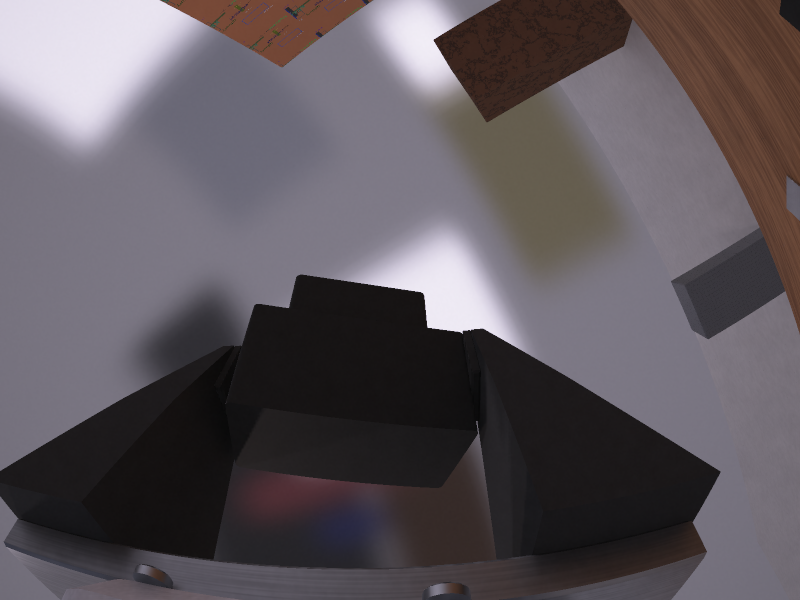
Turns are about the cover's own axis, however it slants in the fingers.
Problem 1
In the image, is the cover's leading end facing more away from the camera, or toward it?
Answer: Away
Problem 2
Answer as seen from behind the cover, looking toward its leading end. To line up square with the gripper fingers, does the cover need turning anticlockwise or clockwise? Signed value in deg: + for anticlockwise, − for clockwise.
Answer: 16.9
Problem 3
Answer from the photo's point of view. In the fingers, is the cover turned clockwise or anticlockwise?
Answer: Clockwise
